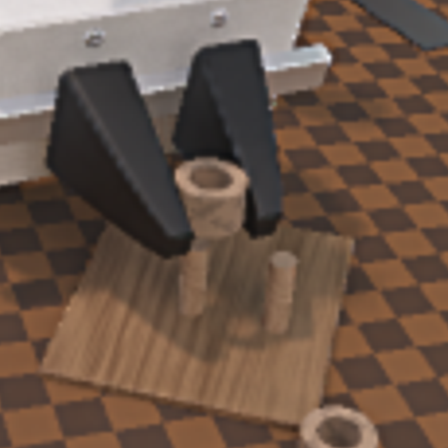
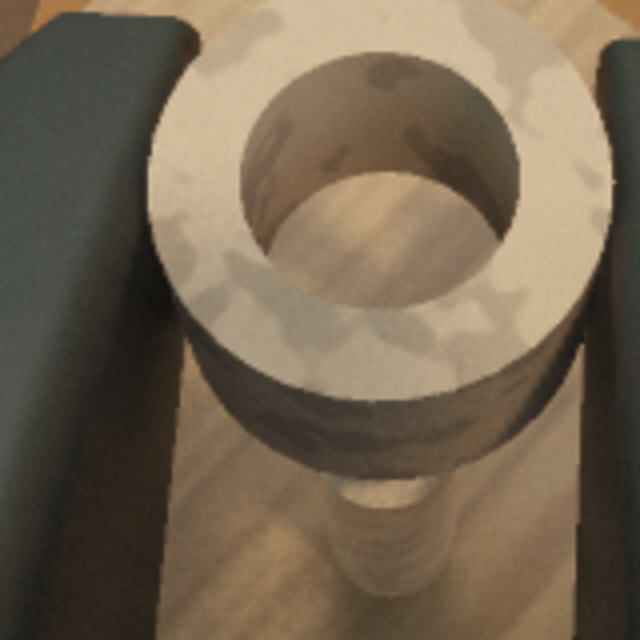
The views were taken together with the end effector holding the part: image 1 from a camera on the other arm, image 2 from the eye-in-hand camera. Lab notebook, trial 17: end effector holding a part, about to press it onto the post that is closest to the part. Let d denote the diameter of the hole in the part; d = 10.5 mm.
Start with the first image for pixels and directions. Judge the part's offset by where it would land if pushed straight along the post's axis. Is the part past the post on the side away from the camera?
No
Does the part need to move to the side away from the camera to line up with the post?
Yes
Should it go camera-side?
No.
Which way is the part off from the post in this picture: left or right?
right
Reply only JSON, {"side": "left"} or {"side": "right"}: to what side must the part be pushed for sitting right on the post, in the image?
{"side": "left"}
